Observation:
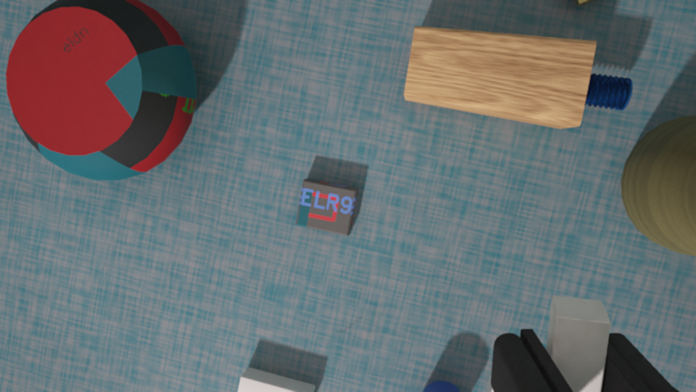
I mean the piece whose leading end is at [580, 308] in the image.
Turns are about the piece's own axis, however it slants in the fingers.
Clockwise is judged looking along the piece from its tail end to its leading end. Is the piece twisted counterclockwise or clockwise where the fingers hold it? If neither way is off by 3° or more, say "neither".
Counterclockwise
